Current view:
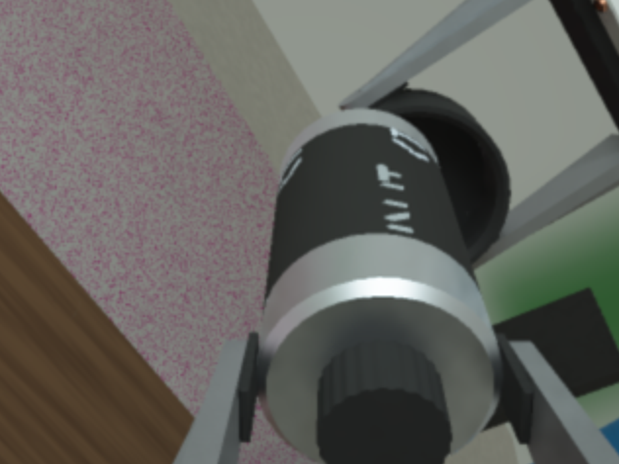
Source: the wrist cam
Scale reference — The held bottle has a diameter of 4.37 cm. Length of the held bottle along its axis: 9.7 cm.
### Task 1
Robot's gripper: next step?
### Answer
Swing the held bottle's tail end 2° to the right and 8° nearer to the camera, pivoting on its leading end. Shift the held bottle 15 mm to the right and 16 mm further from the camera. Then slide it straight in.
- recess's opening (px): [416, 197]
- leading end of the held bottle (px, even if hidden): [358, 181]
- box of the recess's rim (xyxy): [336, 118, 497, 271]
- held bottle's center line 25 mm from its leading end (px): [363, 225]
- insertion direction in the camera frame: [0.02, -0.28, 0.96]
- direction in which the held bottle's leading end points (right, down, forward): [0.02, -0.41, 0.91]
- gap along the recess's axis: 19 mm
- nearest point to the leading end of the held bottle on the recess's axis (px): [424, 219]
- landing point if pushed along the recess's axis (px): [355, 161]
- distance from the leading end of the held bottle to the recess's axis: 22 mm
